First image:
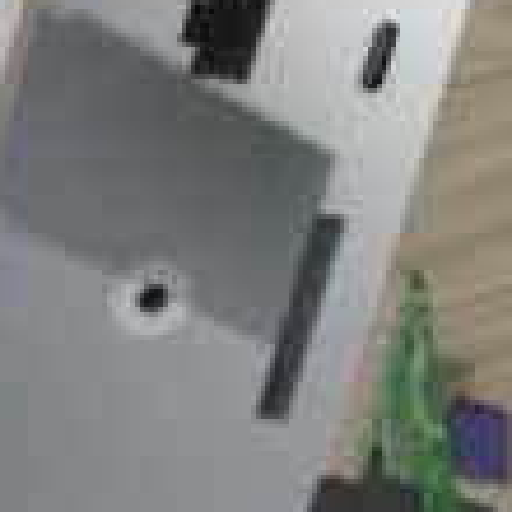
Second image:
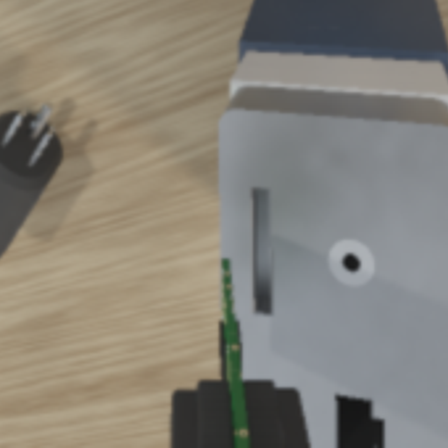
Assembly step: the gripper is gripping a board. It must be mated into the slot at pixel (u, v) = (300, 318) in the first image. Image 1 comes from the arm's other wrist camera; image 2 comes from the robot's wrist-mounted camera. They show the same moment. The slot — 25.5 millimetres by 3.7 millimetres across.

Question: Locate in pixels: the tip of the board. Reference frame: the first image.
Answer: [385, 375]
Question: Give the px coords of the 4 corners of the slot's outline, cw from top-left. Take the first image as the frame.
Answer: [316, 214], [346, 218], [285, 422], [255, 419]
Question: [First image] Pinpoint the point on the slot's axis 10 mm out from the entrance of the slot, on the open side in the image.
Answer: [320, 383]
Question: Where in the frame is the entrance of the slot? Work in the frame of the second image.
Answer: [261, 251]
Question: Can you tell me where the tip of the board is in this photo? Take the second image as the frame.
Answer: [226, 318]
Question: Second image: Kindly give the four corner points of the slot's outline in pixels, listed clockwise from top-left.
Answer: [251, 188], [269, 190], [271, 315], [253, 312]
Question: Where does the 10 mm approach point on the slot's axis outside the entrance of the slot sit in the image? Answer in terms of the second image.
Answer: [254, 279]
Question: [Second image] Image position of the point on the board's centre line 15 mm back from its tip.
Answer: [231, 379]
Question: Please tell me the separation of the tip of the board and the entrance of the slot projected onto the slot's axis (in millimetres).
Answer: 14.8
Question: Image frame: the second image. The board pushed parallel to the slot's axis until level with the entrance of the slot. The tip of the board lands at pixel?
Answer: [239, 274]
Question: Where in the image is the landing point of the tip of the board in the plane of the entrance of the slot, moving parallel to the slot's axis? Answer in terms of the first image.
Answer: [351, 281]
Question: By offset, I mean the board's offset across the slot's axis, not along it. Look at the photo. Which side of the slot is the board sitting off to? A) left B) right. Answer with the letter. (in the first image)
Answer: B
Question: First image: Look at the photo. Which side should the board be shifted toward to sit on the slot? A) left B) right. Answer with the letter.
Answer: A
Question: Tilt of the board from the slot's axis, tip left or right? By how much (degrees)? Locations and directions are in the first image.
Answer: 11° right
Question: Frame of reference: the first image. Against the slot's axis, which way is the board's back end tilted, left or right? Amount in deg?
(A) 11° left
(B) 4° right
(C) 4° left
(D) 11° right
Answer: A
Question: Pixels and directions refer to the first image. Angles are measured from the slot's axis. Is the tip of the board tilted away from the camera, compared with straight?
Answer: Yes
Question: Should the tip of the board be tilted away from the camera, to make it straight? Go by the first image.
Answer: No
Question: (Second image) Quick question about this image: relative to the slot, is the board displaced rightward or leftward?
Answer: It's displaced leftward.
